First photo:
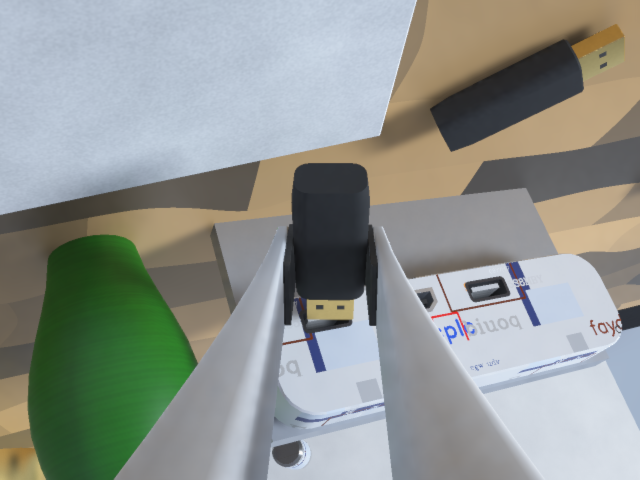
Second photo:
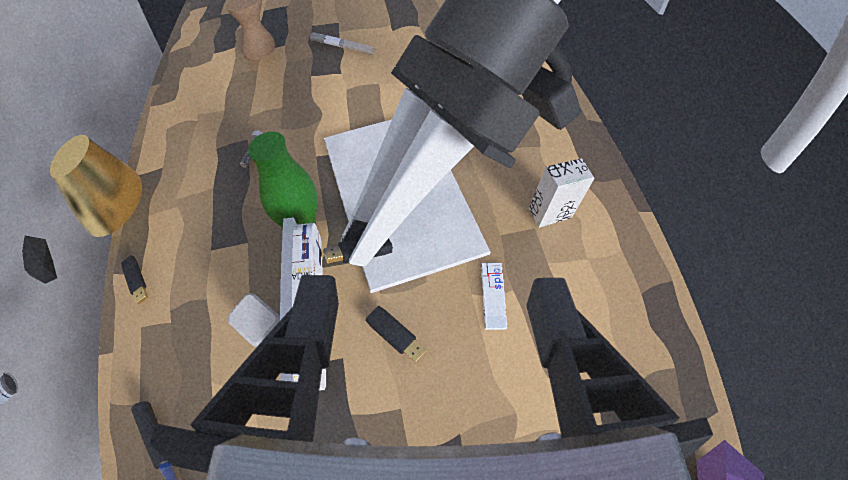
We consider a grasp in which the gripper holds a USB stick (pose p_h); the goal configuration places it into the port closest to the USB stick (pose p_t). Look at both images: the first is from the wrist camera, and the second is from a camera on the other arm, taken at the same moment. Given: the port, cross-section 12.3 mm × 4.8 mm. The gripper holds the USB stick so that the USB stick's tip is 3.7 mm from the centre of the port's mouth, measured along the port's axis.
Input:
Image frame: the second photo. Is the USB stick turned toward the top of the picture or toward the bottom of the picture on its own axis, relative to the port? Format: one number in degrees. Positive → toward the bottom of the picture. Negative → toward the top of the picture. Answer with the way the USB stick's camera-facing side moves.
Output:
-19.8
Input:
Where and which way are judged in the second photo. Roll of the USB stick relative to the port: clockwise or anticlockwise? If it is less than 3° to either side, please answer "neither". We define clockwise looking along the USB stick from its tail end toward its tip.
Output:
Clockwise
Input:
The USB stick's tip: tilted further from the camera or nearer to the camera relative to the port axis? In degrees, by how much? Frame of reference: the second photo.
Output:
19.5° nearer
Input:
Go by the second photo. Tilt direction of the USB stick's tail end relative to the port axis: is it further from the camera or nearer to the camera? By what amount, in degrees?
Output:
19.5° further
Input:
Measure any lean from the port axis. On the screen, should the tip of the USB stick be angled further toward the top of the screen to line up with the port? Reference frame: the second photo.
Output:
Yes
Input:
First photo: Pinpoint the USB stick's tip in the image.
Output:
(330, 312)
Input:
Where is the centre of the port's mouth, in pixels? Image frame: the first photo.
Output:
(326, 318)
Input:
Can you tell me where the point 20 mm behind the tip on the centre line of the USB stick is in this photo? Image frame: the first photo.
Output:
(330, 265)
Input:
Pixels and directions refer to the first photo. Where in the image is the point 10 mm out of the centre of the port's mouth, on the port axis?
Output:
(337, 302)
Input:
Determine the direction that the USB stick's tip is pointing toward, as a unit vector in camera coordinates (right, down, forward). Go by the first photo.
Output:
[0.01, 0.65, 0.76]
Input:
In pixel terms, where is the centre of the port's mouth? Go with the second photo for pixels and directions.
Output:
(320, 256)
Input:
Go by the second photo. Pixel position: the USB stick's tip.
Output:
(325, 255)
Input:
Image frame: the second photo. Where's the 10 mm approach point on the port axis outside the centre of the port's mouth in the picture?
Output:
(333, 254)
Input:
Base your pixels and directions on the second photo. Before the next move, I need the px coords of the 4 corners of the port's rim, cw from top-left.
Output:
(319, 247), (320, 250), (320, 265), (319, 262)
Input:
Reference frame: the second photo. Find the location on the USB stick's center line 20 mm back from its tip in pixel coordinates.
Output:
(351, 250)
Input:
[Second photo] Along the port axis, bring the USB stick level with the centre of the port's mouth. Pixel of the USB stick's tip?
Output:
(320, 256)
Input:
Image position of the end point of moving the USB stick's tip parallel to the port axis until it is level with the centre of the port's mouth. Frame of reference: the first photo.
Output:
(326, 318)
